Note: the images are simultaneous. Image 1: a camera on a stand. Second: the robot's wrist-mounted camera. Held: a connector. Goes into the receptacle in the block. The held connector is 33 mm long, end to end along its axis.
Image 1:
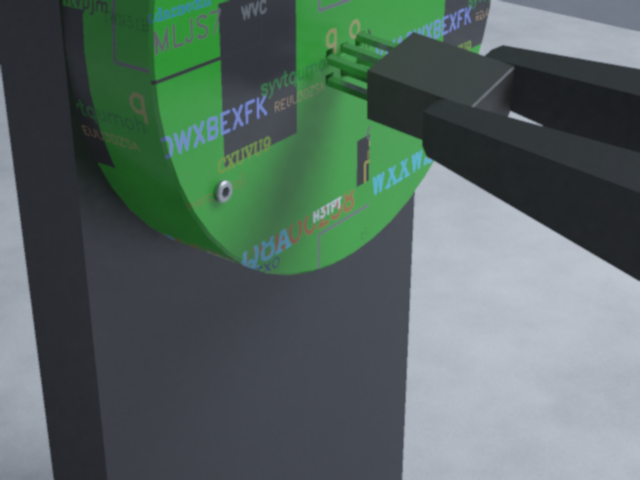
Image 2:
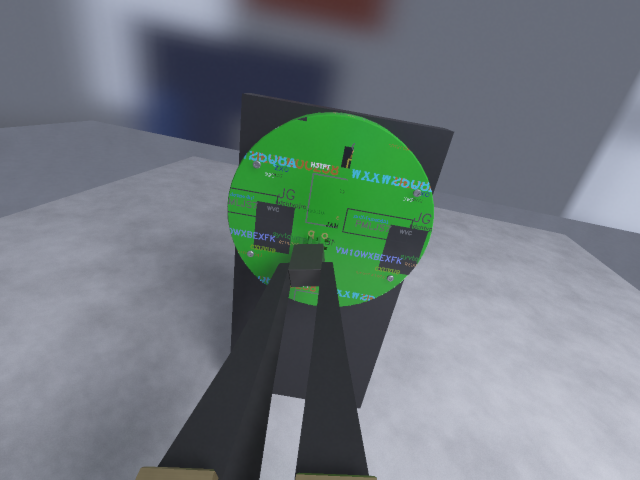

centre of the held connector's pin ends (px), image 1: (344, 58)
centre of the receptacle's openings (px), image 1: (344, 61)
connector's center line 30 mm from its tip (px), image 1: (476, 106)
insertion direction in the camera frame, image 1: [-0.80, -0.27, 0.53]
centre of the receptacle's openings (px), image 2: (317, 243)
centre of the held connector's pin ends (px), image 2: (311, 241)
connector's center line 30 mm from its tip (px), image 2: (306, 274)
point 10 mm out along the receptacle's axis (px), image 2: (315, 251)
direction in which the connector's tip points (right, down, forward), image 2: [0.06, -0.55, 0.83]
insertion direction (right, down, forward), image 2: [0.07, -0.44, 0.90]
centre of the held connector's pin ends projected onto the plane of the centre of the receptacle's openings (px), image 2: (311, 239)
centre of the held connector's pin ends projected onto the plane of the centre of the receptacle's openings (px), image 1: (333, 56)

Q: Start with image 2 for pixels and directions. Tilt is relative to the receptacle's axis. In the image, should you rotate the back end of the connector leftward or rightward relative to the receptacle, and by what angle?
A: Leftward, 2°

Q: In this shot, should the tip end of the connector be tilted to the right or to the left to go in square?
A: It should be tilted to the right.

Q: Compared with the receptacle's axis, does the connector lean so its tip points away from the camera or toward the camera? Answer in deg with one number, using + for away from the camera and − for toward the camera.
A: -7

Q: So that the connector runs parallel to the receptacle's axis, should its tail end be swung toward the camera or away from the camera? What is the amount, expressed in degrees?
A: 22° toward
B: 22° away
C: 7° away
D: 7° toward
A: D

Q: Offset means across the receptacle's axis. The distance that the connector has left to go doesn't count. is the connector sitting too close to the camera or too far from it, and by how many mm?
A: too close to the camera, 1.9 mm

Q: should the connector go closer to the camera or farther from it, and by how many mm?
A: farther from the camera, 1.9 mm

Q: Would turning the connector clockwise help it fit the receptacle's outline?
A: Yes.

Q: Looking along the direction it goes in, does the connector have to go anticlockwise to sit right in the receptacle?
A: No
